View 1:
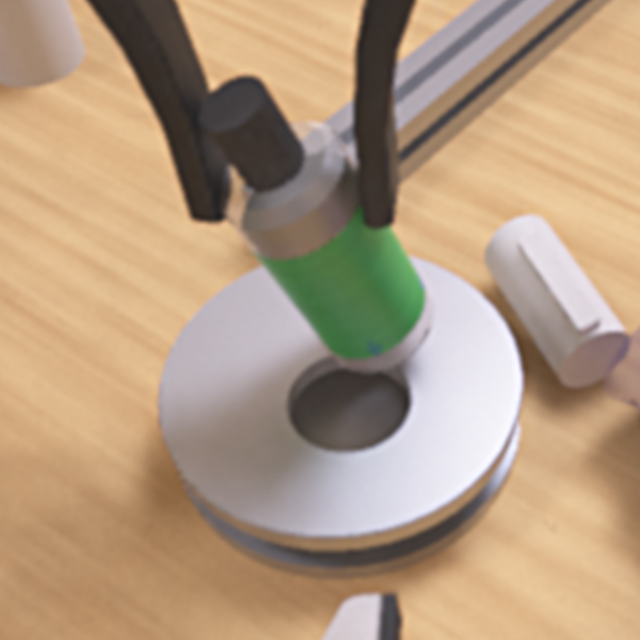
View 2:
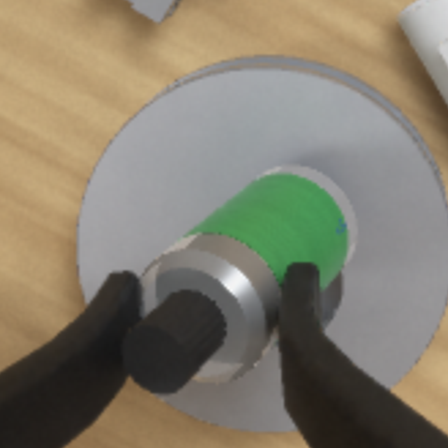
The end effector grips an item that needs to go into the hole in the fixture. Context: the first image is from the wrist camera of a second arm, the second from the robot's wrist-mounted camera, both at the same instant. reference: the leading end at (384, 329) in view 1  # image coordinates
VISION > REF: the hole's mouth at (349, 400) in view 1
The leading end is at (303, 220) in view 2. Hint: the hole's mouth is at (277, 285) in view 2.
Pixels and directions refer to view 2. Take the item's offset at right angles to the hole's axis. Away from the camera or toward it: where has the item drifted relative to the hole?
Toward it
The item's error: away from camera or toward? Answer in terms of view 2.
Toward the camera.
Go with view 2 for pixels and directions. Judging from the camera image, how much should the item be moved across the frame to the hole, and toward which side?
1 mm toward the left
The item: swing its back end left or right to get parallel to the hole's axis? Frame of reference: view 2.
right
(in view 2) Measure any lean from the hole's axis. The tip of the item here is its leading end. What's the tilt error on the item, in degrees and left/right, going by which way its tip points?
16° right
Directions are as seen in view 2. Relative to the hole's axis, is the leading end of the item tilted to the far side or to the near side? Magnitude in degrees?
11° to the near side
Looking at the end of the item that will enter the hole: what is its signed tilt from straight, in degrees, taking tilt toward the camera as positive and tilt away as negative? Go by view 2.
11°
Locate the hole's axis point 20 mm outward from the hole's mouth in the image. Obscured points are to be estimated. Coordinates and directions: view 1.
(337, 326)
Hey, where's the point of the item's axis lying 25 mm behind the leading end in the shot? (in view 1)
(324, 240)
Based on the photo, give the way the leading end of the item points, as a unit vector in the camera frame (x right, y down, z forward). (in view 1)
[0.33, 0.43, 0.84]
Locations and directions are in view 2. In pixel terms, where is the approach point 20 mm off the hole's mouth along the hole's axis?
(267, 323)
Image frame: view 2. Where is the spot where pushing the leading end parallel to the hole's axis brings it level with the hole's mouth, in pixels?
(304, 213)
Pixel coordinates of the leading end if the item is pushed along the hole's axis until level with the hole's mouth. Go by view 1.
(386, 347)
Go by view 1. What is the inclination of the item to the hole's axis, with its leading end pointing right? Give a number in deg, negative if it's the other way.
+19
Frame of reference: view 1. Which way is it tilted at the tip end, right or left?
right
